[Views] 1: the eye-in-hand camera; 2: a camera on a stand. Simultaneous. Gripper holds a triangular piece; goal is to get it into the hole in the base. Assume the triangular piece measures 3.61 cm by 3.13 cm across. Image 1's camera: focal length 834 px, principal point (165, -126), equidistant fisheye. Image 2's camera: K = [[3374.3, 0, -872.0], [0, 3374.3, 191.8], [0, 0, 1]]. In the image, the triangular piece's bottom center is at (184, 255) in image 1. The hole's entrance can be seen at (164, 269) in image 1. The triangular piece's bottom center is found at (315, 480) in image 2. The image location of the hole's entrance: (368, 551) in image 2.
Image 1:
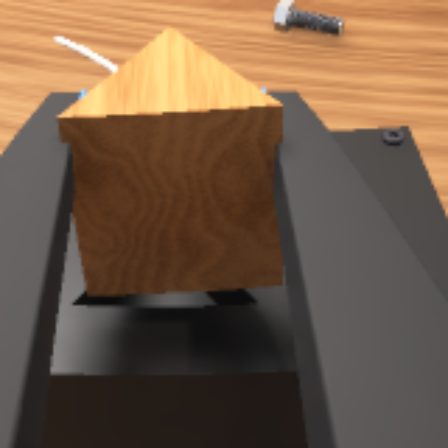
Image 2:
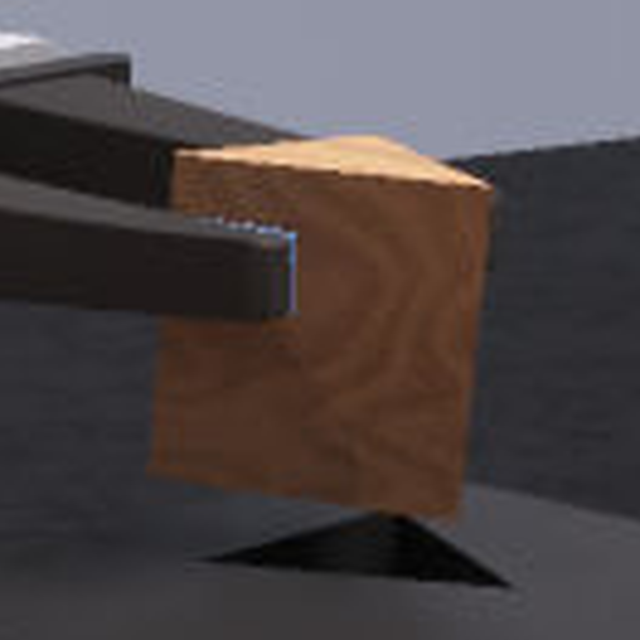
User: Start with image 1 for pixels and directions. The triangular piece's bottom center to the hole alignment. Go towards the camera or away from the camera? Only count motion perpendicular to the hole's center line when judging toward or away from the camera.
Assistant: Away
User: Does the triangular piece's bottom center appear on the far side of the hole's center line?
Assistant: No
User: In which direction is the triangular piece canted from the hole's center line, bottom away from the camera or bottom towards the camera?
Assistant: Towards
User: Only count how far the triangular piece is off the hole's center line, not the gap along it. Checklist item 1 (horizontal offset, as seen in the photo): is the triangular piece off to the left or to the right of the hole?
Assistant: Right
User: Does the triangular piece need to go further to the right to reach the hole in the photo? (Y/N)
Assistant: N
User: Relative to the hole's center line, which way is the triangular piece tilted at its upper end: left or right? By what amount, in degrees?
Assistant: Left, 4 degrees
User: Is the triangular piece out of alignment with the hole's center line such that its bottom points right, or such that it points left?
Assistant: Right
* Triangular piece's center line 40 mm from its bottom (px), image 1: (169, 82)
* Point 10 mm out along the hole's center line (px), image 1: (164, 234)
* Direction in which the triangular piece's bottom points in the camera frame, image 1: [0.07, 0.96, 0.27]
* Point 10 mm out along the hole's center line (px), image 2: (369, 472)
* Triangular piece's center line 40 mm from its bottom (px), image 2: (345, 161)
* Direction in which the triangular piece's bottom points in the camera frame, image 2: [-0.03, 0.98, 0.18]
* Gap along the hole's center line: 0.0088 m
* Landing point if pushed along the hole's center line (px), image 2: (315, 548)
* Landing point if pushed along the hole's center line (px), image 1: (184, 285)
